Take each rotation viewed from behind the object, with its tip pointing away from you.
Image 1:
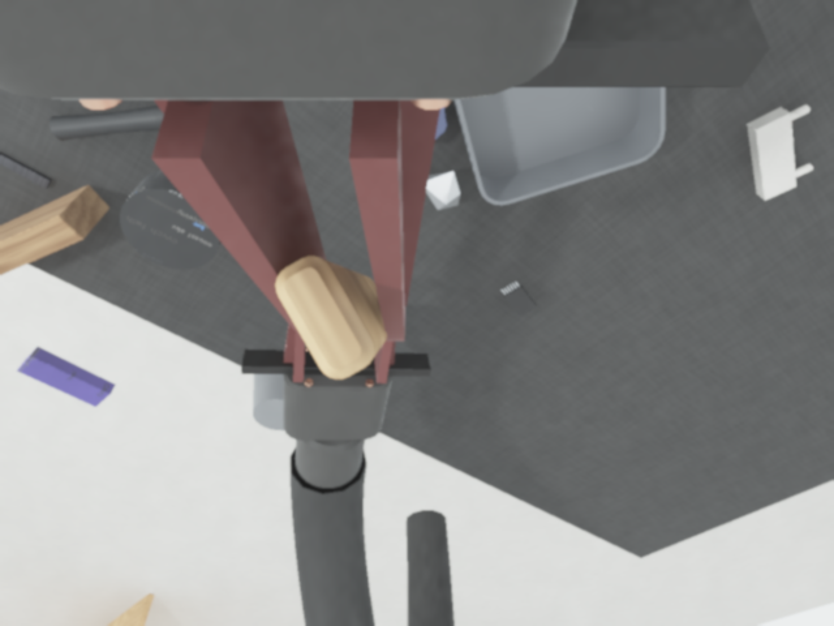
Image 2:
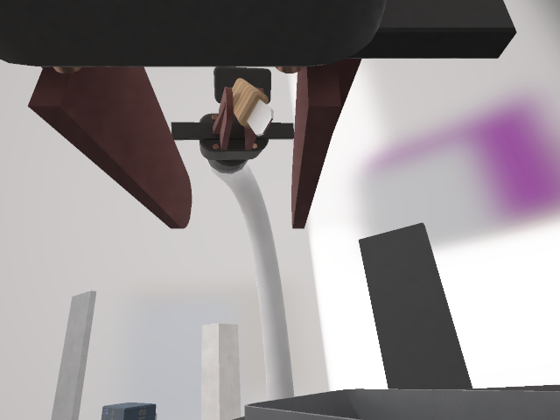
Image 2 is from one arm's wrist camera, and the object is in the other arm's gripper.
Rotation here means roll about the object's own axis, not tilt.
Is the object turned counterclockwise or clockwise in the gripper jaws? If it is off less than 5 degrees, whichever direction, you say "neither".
counterclockwise

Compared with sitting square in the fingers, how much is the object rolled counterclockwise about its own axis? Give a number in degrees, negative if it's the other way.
30
